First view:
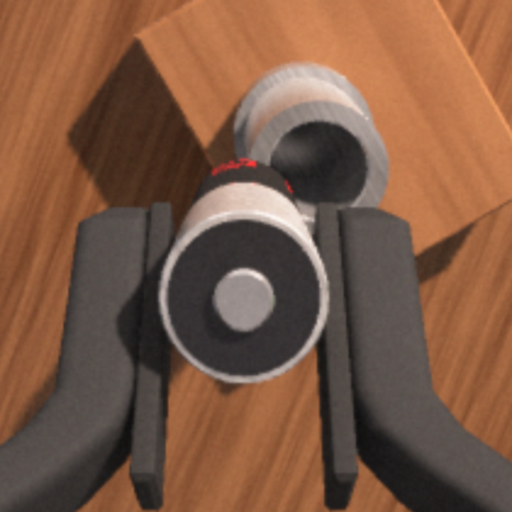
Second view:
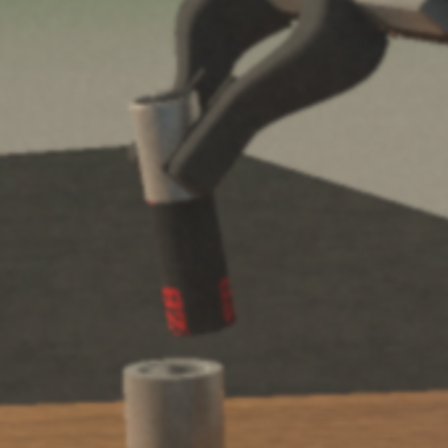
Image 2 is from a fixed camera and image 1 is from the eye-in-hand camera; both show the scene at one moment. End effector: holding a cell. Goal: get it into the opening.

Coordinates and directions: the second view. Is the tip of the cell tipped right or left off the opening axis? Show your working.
Tip at (203, 327)
50 mm back along its center line: (162, 97)
If it were straight, that would be at (191, 92)
The difference has a component of 29.3 px left
At about 4.69 px/mm, that's 29.3 / 4.69 = 6.2 mm
Its rear end leans asin(6.2 / 50) = 7° that way, so its tip points right
Answer: Right
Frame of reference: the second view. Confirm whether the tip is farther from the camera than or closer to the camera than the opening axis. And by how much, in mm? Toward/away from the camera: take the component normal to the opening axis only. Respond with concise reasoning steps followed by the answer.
The second view: tip at (203, 327), opening at (172, 368)
The first view: tip at (243, 210), opening at (318, 170)
Let g be the gap along the axis, d the offset away from the second view's camera, and s the offset to the right in the second view
s ≈ 7.1 mm
In the second view it looks 8.4 mm out along the axis: 0.98 g + 0.18 d = 8.4
In the first view it looks -11.8 mm across the axis (right is positive): 0.71 d - 0.7 s = -11.8
Solving: g = 10.3 mm, d = -9.6 mm
Answer: 9.6 mm closer
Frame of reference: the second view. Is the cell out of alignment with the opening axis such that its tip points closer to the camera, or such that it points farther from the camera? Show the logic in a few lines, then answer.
If it were straight, the cell would be seen about 81° from end-on
It's seen about 77° from end-on
Its rear end leans 81 - 77 = 4° closer to the camera, so its tip points farther from the camera
Answer: Farther
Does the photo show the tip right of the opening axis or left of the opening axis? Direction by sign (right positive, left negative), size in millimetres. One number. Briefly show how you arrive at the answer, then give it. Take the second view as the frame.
Tip at (203, 327), opening at (172, 368)
Gap along the axis ≈ 10.3 mm
Pushed straight in, it lands at (206, 375)
Its miss has a component of 33.1 px right
Scale that way ≈ 4.66 px/mm
Offset = 33.1 / 4.66 = 7.1 mm
Answer: 7.1
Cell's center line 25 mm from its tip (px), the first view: (243, 243)
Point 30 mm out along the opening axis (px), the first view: (345, 231)
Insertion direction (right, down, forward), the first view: [-0.02, -0.08, 1.00]
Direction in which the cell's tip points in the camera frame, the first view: [0.00, 0.06, 1.00]
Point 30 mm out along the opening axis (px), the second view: (165, 229)
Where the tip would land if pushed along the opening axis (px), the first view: (242, 191)
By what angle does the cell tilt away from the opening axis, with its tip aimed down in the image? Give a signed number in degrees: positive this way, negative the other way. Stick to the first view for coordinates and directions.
8
